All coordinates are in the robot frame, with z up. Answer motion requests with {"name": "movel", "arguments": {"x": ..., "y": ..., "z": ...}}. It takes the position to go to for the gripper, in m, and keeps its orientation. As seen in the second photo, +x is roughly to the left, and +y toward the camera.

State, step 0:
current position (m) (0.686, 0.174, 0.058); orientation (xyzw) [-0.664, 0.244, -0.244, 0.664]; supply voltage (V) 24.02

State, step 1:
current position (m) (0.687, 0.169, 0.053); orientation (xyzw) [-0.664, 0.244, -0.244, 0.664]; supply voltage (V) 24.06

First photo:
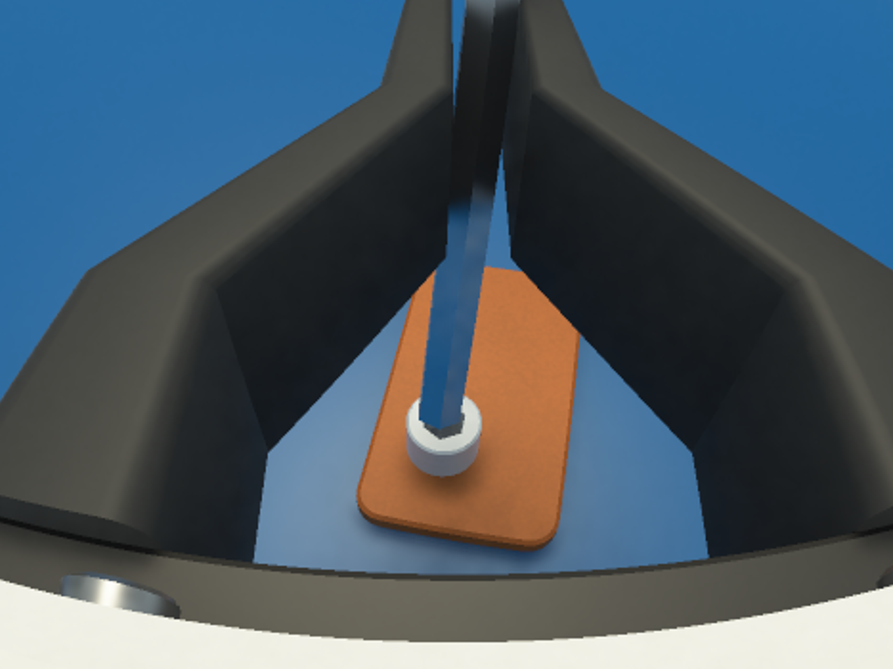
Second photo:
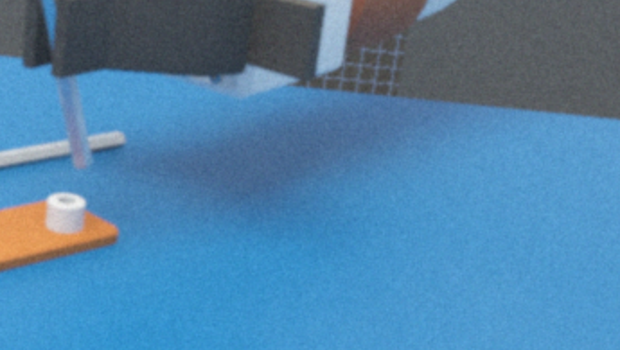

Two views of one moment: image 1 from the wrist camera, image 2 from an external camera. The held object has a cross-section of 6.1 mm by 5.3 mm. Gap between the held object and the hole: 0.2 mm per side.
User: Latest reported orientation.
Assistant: [-0.664, 0.244, -0.244, 0.664]
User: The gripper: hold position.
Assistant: {"name": "movel", "arguments": {"x": 0.687, "y": 0.169, "z": 0.053}}
